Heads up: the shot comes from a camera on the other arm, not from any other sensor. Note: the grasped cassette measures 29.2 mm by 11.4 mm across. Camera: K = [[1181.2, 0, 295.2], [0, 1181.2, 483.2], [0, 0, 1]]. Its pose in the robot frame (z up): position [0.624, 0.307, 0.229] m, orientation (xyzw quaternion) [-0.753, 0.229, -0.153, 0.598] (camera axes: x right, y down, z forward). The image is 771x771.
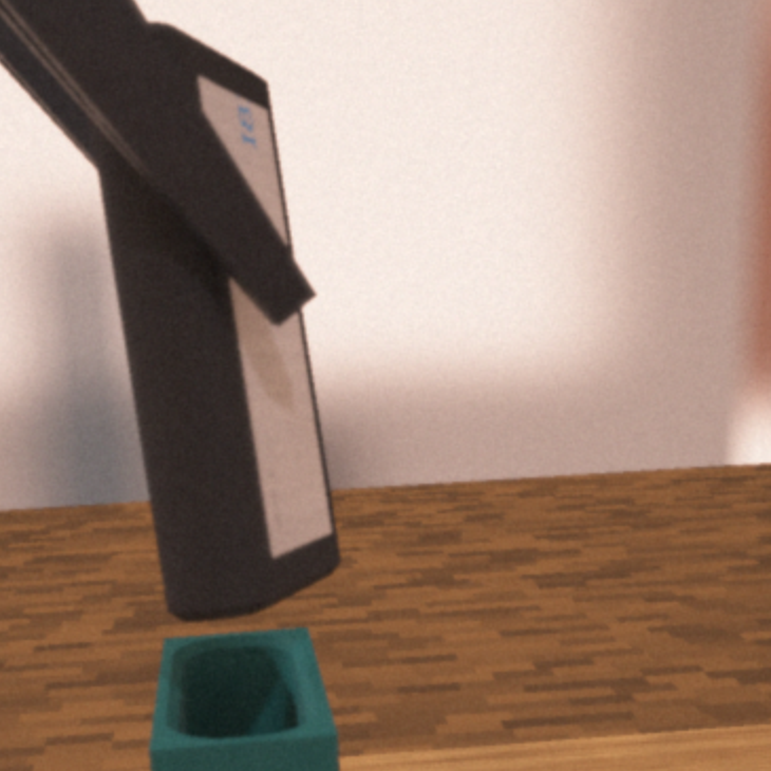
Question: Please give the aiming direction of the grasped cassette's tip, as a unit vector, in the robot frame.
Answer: [-0.01, -0.22, -0.98]
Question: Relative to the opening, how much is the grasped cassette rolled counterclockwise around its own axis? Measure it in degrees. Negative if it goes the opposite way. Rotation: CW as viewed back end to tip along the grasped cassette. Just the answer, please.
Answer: -24.3
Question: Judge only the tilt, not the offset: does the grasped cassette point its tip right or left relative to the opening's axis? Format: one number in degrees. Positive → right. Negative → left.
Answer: 5.0
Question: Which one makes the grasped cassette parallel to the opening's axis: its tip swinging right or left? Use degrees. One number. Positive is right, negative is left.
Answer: -5.0
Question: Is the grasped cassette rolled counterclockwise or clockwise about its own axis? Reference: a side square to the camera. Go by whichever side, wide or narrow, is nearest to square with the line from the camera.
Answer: Clockwise
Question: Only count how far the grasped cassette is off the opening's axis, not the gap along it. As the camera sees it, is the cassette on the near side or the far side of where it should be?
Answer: the far side
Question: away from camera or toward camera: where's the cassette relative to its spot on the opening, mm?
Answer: away from camera, 2.0 mm
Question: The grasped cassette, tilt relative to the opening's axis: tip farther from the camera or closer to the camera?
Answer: Closer
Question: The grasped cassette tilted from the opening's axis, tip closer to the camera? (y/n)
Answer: Yes
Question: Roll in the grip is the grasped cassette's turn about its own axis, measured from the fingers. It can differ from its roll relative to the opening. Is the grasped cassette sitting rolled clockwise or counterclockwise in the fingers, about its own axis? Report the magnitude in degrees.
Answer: Clockwise, 31.6°
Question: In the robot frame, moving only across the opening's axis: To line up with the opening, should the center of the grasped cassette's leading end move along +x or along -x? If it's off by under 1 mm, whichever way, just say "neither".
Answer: -x
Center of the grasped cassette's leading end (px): (262, 595)
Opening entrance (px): (239, 680)
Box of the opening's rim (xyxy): [177, 637, 306, 733]
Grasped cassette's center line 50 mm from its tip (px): (190, 133)
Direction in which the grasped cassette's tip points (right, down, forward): [0.15, 0.99, 0.05]
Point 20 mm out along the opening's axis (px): (226, 498)
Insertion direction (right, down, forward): [0.06, 0.98, 0.17]
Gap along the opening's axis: 8.7 mm
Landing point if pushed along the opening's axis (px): (267, 672)
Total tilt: 8.7°
